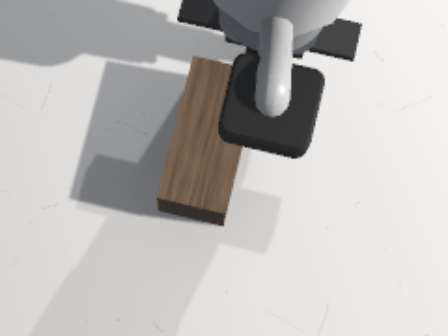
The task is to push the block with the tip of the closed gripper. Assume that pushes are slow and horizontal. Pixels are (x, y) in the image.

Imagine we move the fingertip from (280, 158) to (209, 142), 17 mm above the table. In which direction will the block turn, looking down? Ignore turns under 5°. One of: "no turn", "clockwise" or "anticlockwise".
no turn
